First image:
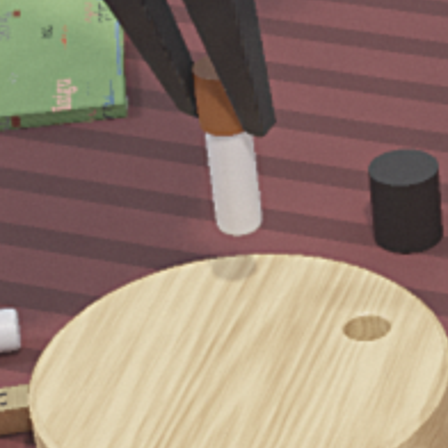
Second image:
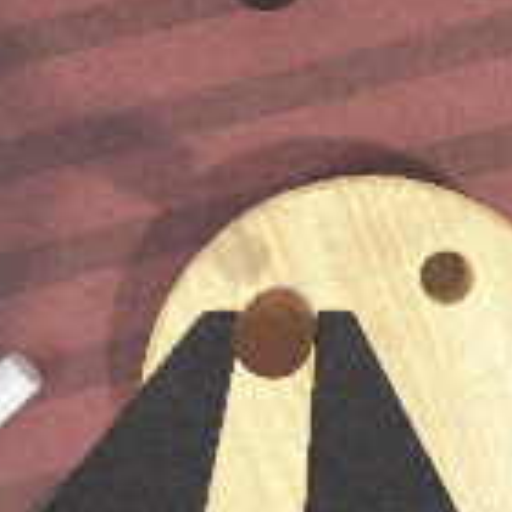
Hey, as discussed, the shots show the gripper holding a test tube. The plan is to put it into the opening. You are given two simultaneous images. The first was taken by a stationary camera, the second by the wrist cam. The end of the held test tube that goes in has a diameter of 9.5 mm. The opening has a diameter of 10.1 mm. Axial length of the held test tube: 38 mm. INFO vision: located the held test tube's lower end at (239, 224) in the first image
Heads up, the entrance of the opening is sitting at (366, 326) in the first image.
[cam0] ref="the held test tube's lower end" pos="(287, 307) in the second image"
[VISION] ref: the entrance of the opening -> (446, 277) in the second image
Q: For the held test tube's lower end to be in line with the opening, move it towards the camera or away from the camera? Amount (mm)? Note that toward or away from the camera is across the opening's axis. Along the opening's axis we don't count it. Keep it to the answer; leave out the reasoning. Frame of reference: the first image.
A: Towards, 16.2 mm
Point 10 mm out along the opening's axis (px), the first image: (363, 288)
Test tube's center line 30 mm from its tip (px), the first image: (225, 102)
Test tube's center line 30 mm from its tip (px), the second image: (276, 329)
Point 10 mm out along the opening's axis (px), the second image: (451, 281)
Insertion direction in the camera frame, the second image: [0.00, 0.07, 1.00]
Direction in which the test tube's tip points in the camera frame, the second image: [0.00, 0.07, 1.00]
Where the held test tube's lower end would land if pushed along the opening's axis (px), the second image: (293, 296)
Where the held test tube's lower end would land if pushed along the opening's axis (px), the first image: (248, 296)
